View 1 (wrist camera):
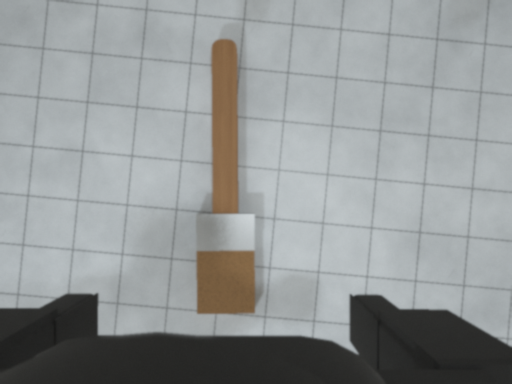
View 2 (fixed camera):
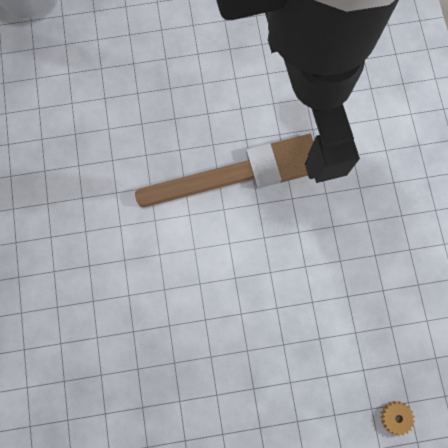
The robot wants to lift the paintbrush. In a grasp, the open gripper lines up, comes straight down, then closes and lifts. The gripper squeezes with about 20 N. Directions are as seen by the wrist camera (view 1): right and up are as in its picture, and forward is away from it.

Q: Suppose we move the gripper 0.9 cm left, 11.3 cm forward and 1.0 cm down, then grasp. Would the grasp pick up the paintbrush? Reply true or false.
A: false

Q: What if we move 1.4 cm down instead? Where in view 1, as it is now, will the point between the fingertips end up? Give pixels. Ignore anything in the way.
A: [224, 351]

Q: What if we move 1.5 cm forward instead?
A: [227, 305]

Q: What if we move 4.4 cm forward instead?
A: [231, 288]

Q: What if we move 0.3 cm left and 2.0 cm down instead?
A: [217, 366]

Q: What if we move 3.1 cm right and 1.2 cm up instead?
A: [300, 287]

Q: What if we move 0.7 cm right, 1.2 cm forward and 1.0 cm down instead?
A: [241, 329]

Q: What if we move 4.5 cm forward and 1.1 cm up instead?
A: [231, 267]

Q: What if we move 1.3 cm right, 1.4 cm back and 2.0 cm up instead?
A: [257, 275]
